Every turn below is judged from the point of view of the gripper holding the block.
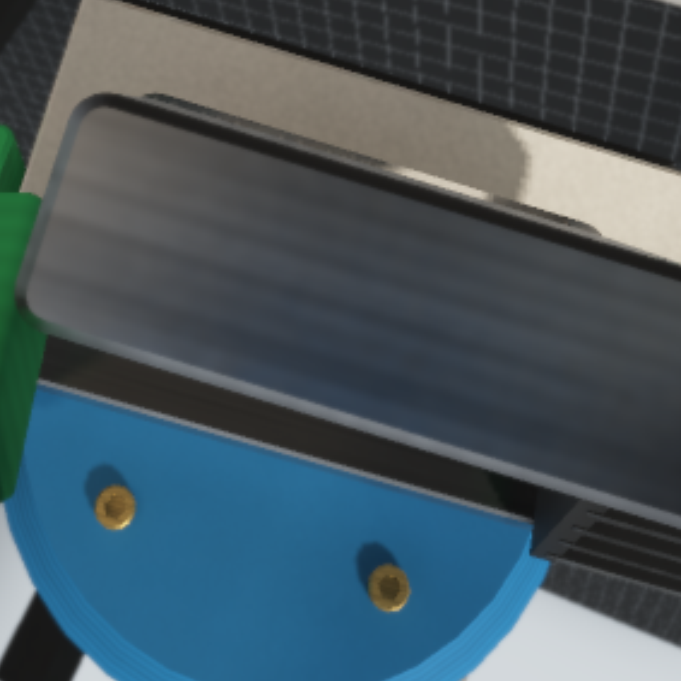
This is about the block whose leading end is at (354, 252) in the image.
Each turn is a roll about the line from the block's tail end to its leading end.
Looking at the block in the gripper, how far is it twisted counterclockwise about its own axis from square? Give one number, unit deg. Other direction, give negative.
-17
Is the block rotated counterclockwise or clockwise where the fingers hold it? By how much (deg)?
17° clockwise
